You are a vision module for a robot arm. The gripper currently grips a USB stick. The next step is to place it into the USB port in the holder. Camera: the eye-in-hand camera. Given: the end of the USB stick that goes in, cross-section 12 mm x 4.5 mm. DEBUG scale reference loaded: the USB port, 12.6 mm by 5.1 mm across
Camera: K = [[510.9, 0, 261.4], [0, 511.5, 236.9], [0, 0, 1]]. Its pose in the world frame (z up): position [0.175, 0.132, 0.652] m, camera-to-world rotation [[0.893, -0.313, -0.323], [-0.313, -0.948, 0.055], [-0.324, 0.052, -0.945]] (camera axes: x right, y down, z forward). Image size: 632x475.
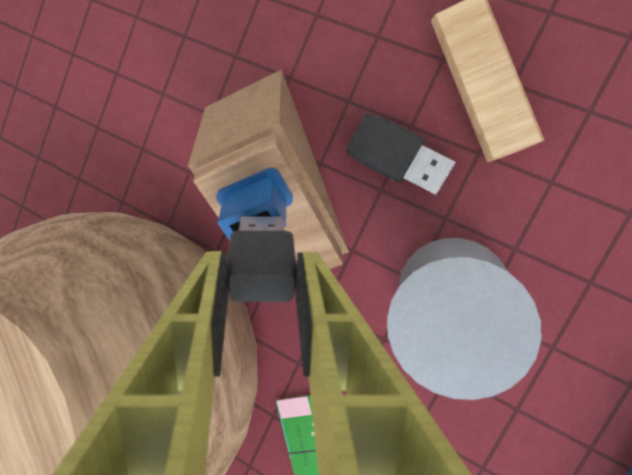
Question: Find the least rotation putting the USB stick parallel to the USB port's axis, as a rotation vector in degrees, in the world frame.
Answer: [8, -5, -4]
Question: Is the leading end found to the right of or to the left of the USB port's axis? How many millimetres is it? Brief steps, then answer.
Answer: Leading end at [261, 223], USB port at [251, 224]
Gap along the axis ≈ 2.0 mm
Pushed straight in, it lands at [262, 219]
Its miss has a component of 9.8 px to the right
Scale that way ≈ 3.48 px/mm
Offset = 9.8 / 3.48 = 2.8 mm
So: 2.8 mm right
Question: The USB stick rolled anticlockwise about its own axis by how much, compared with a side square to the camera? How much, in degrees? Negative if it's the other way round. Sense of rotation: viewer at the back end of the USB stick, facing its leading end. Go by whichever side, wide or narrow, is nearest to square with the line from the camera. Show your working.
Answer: Across its leading end, its midline runs from [240, 223] to [283, 223]
Square to the camera, that would run from [240, 223] to [283, 223]
So it's rolled about 0°
So: 0
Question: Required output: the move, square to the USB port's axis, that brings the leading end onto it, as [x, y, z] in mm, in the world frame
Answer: [-3.5, -0.3, -0.2]
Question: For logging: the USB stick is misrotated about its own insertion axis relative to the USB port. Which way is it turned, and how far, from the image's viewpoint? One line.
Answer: clockwise 28 degrees
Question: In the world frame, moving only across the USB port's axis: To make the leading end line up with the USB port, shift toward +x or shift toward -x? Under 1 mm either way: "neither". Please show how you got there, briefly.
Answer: Move to the right ≈ -2.8 mm, along [0.86, -0.40, -0.33]
Move further from the camera ≈ 2.1 mm, along [-0.51, -0.68, -0.52]
x: -2.8 × 0.86 + 2.1 × -0.51 = -3.5 mm
So: -x
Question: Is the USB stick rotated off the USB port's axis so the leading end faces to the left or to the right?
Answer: left
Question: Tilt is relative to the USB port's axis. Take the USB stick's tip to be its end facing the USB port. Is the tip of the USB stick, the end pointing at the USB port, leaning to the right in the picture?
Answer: No
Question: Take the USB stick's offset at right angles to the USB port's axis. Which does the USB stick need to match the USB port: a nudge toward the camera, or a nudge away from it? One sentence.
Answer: It needs a nudge away from the camera.
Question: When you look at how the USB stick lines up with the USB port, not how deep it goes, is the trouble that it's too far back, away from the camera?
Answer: No
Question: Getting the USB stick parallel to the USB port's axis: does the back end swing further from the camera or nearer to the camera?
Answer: further
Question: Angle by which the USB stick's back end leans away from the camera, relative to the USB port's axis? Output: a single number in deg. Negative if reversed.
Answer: -10
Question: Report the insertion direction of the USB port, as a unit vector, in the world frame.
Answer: [-0.02, 0.62, -0.79]
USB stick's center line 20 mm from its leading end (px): [261, 259]
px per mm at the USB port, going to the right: 3.5
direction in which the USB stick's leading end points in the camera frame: [0.00, -0.47, 0.88]
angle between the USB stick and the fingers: 0°
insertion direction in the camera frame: [0.05, -0.62, 0.78]
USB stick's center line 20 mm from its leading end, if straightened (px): [258, 271]
